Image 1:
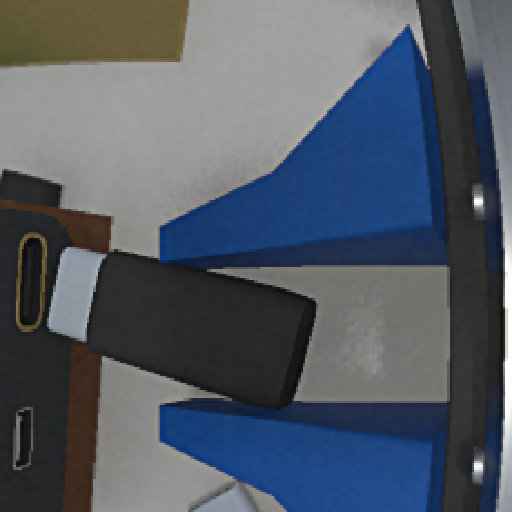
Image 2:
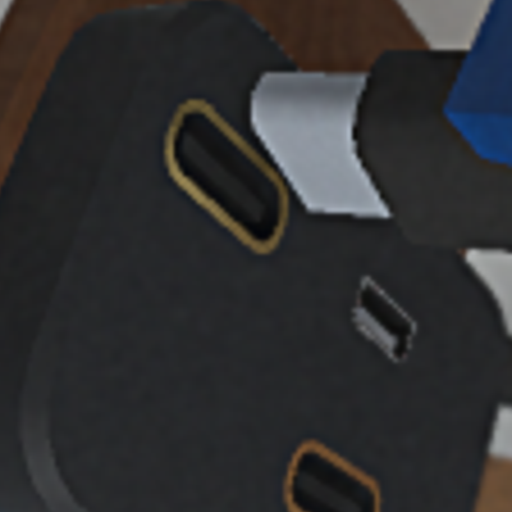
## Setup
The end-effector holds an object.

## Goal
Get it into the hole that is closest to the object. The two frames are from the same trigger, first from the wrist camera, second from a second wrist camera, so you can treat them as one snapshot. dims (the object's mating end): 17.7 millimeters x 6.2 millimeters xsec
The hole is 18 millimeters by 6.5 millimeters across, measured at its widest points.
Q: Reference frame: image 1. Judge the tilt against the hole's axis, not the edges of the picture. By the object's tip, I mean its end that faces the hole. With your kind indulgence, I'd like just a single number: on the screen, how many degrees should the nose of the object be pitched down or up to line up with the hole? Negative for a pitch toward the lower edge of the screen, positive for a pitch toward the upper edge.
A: -7°
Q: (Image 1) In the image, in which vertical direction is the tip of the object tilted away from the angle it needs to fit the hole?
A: Up
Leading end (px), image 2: (290, 144)
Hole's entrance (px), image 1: (31, 282)
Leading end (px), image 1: (62, 289)
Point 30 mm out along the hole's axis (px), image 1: (162, 296)
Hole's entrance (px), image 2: (230, 178)
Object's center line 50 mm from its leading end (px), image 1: (299, 355)
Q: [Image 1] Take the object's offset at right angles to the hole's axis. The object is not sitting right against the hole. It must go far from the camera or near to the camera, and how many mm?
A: Near to the camera, by 4.5 mm.
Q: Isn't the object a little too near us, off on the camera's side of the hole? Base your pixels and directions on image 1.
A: No
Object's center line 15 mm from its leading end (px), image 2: (435, 152)
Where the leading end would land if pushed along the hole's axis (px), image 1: (44, 287)
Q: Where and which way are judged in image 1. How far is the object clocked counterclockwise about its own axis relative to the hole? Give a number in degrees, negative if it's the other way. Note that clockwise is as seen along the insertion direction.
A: -4
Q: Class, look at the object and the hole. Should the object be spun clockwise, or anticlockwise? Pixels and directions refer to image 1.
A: anticlockwise
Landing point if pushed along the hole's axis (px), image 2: (250, 145)
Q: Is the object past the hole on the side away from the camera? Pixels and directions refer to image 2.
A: Yes
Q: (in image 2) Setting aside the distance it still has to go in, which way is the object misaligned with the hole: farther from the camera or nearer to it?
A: Farther
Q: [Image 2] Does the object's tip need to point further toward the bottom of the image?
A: Yes
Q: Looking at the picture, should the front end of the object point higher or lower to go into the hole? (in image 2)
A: lower
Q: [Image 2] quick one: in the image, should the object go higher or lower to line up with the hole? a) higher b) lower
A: b
